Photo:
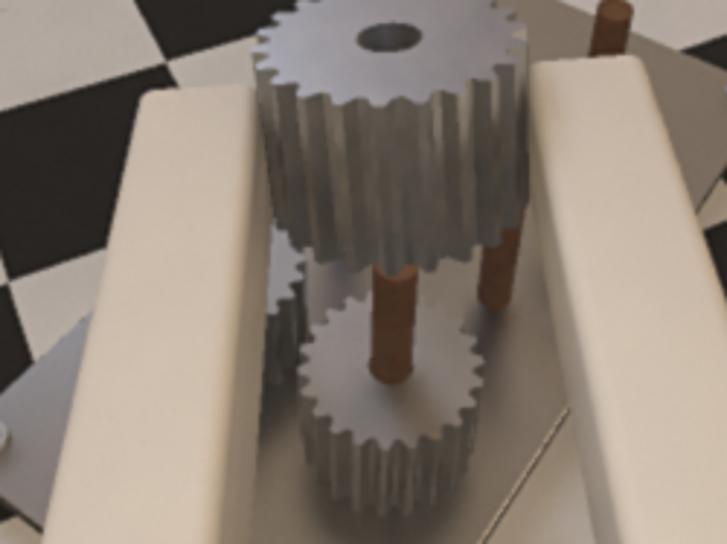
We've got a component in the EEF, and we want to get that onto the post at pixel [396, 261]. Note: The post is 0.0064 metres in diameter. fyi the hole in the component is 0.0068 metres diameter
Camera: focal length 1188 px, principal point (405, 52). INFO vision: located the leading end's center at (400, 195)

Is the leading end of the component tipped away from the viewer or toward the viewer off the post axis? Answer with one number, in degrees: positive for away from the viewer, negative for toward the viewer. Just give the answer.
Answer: -14

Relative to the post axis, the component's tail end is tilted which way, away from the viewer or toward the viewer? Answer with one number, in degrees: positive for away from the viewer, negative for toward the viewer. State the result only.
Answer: 14

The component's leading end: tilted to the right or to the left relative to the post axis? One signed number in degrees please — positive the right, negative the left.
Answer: 6

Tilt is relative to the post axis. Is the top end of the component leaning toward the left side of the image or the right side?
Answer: Left side

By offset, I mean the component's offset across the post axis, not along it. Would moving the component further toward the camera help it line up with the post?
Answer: No

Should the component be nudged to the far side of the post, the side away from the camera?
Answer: Yes

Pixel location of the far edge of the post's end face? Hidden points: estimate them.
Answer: (397, 243)

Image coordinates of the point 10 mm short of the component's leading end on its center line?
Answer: (394, 116)

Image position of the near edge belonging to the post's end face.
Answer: (395, 280)

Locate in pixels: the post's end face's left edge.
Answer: (372, 260)

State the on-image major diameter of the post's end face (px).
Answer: 46

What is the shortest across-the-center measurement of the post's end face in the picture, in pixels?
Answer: 37

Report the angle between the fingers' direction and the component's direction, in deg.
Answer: 98

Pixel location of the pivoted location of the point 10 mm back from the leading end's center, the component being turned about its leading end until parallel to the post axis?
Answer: (403, 130)

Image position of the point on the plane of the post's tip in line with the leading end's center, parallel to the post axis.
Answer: (391, 361)

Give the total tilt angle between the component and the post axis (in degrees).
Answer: 15
